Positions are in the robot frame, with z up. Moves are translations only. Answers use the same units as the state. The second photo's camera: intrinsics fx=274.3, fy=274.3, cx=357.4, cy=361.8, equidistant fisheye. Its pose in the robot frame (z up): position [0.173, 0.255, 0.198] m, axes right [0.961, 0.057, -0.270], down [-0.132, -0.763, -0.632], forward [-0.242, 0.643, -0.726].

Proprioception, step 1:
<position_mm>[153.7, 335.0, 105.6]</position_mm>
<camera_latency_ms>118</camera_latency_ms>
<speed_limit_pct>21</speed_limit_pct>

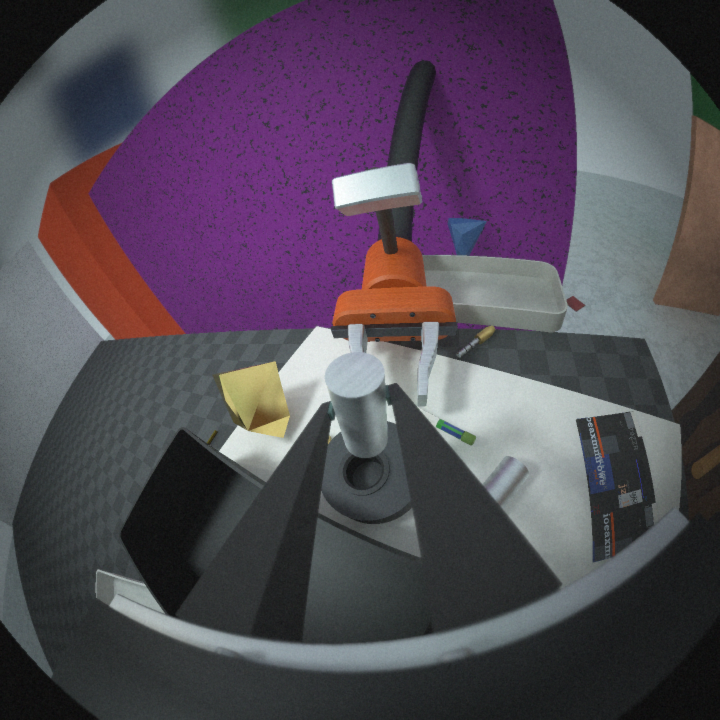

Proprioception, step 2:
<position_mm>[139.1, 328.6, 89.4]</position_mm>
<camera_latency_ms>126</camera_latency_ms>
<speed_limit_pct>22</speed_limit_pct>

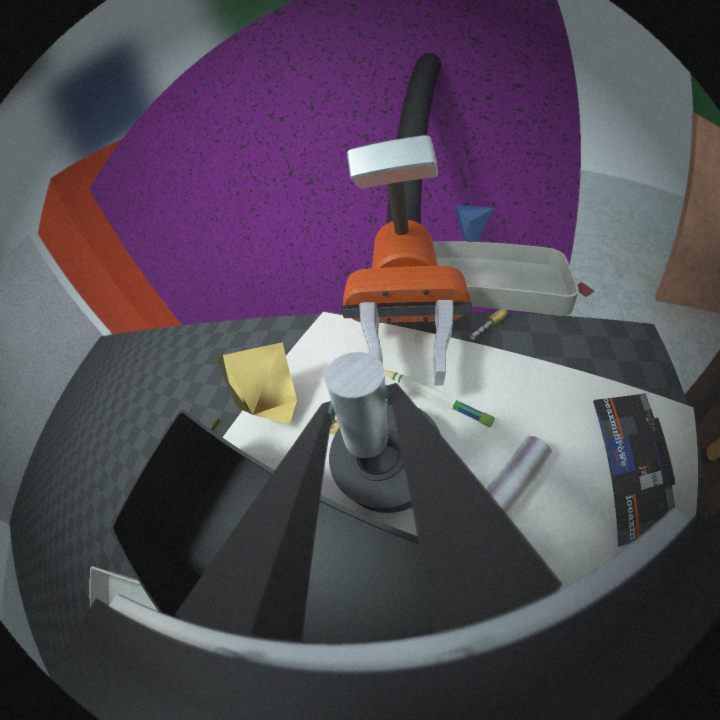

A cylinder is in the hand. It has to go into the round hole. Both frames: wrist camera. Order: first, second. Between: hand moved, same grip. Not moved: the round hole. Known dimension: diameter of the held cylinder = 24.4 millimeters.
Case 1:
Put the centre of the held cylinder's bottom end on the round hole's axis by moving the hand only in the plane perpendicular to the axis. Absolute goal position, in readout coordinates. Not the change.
[138.3, 333.3, 89.4]
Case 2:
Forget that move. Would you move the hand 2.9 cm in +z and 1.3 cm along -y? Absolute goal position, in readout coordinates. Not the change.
[139.1, 315.6, 118.4]
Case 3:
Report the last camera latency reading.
126 ms
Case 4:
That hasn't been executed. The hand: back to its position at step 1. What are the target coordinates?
[153.7, 335.0, 105.6]
